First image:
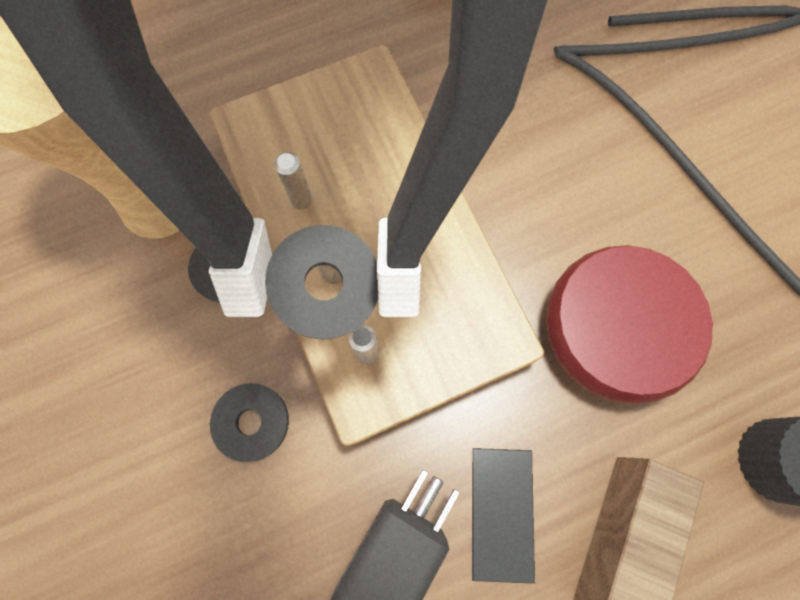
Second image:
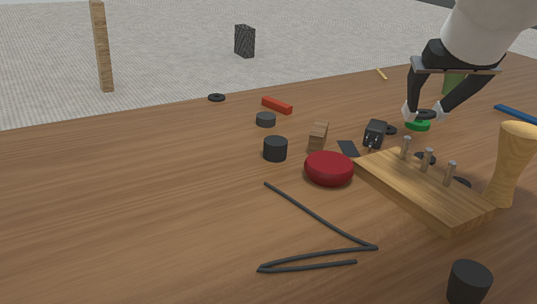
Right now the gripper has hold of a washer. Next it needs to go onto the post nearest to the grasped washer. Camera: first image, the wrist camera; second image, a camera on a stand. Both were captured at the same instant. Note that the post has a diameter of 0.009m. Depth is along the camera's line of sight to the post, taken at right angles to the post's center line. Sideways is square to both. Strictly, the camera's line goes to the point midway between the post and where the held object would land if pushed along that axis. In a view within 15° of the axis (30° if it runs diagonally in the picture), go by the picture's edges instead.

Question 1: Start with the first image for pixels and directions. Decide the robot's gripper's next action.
Tilt the washer's top 8 degrees to the left and 8 degrees toward the top of the picture, pivoting on its leading end. Shift the washer 8.4 mm to the right and 8.5 mm toward the bottom of the picture. Then guide it straight on.
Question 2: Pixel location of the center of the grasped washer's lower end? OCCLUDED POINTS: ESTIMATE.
(323,283)
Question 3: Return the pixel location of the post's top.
(362,337)
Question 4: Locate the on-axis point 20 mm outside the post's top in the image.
(357,324)
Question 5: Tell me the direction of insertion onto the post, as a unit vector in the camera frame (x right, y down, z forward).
[0.00, 0.25, 0.97]
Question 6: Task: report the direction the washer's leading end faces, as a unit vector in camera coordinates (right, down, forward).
[-0.14, 0.12, 0.98]
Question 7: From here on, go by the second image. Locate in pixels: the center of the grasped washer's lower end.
(423,116)
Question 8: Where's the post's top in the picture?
(407,136)
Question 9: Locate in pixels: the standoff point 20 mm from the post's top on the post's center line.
(411,122)
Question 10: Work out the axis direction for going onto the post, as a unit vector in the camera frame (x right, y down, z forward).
[-0.06, 0.87, 0.49]
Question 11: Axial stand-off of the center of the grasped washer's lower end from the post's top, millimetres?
32.1 mm
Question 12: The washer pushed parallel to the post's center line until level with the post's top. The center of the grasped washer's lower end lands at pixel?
(416,139)
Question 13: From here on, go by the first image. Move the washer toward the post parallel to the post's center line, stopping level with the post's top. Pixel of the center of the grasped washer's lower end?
(337,311)
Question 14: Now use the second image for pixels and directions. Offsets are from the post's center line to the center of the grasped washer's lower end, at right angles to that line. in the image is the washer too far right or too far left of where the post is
too far right
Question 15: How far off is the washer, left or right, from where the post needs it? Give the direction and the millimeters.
11.5 mm right
